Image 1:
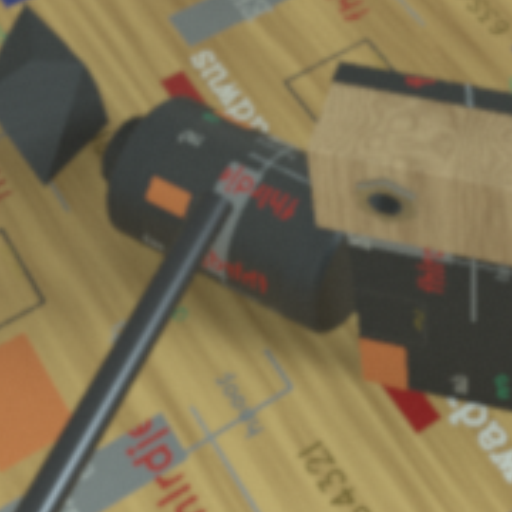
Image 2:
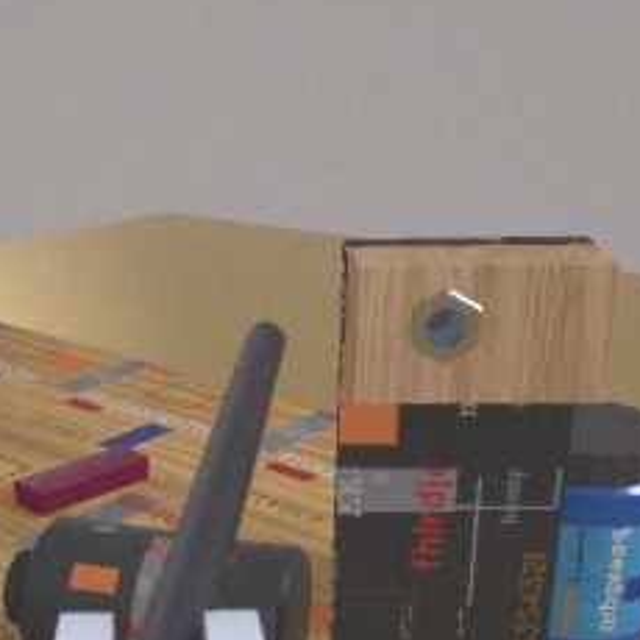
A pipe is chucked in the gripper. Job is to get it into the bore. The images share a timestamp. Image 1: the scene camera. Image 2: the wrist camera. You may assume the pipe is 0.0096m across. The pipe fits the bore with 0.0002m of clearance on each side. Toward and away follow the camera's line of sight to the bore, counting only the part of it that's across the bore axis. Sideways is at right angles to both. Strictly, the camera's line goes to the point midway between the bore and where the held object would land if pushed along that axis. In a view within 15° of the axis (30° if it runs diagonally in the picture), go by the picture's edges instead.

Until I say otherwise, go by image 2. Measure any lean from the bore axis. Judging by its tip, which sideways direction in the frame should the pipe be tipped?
Left
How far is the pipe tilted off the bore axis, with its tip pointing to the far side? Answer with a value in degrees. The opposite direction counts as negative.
0
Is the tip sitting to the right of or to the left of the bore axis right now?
left
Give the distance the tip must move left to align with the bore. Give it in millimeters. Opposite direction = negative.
-40
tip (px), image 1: [217, 201]
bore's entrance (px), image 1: [385, 204]
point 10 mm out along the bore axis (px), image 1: [374, 235]
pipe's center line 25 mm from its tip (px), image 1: [171, 280]
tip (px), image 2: [265, 341]
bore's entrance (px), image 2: [446, 328]
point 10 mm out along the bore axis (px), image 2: [454, 339]
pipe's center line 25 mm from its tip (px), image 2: [253, 380]
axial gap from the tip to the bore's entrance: 9 mm
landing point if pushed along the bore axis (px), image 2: [264, 330]
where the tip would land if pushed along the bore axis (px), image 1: [229, 173]
